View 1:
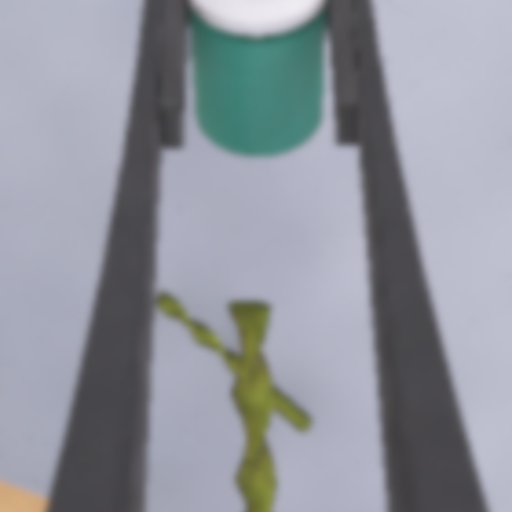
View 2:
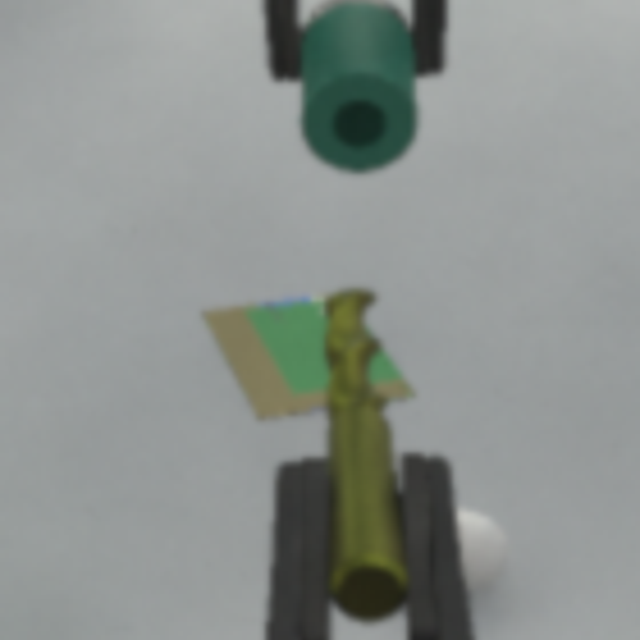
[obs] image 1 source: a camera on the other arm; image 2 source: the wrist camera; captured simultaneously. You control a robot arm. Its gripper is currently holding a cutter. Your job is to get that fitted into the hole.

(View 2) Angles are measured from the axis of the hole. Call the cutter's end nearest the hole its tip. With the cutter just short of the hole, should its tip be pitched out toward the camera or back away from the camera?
Out toward the camera

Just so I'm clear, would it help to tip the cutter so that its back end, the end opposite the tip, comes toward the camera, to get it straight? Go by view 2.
No

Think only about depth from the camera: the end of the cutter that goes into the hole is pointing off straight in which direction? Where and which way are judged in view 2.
Away from the camera

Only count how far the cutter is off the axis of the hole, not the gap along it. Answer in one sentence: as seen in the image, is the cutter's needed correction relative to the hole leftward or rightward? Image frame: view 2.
Its needed correction is rightward.

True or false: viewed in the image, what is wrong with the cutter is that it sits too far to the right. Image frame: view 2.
False
